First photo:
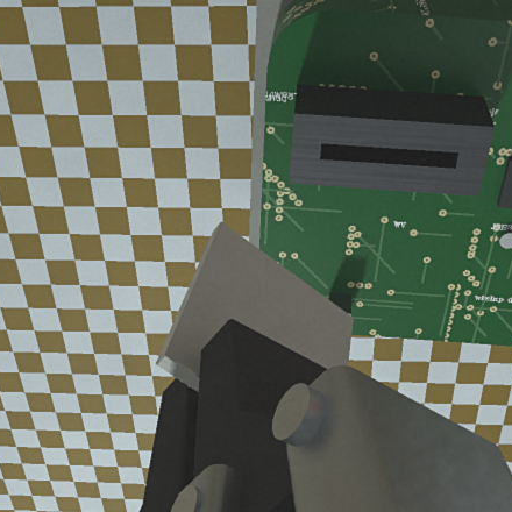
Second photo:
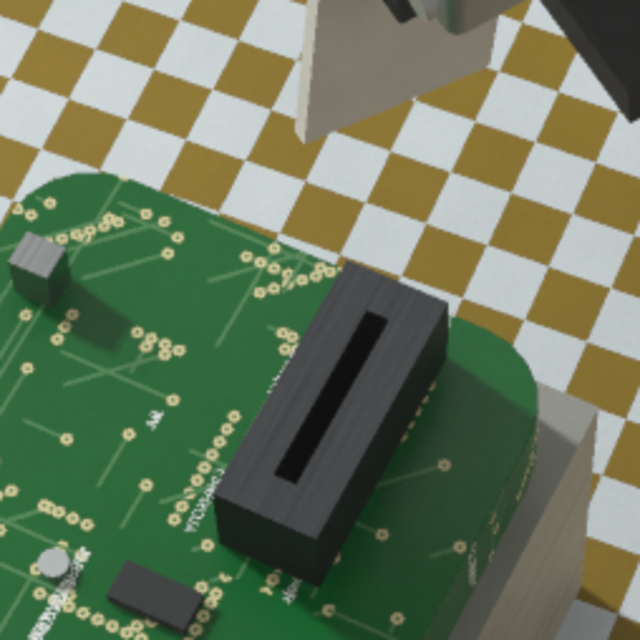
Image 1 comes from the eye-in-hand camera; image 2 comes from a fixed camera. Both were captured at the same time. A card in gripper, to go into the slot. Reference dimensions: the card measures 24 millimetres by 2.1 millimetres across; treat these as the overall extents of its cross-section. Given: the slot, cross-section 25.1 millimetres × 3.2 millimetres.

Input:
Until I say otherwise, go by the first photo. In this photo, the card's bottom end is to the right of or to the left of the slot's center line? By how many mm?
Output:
17.1 mm left
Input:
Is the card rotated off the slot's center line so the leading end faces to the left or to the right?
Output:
Right
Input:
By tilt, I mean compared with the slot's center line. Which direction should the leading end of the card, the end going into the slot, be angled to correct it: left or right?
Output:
left
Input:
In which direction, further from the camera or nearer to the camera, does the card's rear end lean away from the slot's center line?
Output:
Nearer
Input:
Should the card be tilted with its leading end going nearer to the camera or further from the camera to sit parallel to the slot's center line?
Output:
Nearer
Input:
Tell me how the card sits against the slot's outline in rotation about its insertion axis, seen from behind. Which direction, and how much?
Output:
Clockwise, 34 degrees
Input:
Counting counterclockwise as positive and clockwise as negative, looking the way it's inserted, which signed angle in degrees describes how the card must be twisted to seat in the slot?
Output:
34°
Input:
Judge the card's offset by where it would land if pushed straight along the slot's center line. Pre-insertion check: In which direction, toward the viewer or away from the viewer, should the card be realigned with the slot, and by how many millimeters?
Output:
Away from the viewer, 2.2 mm
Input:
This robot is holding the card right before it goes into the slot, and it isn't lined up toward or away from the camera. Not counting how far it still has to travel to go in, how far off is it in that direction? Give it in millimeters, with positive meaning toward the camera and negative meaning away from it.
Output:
+2.2 mm
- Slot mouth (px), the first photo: (388, 156)
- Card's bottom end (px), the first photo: (284, 274)
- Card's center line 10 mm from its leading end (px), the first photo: (275, 312)
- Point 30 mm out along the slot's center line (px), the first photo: (399, 242)
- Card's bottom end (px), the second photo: (393, 99)
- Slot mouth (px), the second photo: (332, 396)
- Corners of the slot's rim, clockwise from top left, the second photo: (366, 309), (389, 319), (296, 485), (272, 474)
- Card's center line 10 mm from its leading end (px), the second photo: (400, 44)
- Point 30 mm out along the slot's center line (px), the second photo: (324, 269)
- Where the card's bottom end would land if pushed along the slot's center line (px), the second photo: (396, 285)
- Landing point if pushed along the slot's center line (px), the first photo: (295, 148)
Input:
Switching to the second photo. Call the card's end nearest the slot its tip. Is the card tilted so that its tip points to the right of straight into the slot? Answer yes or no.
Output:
no
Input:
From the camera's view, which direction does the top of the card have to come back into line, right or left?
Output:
Left
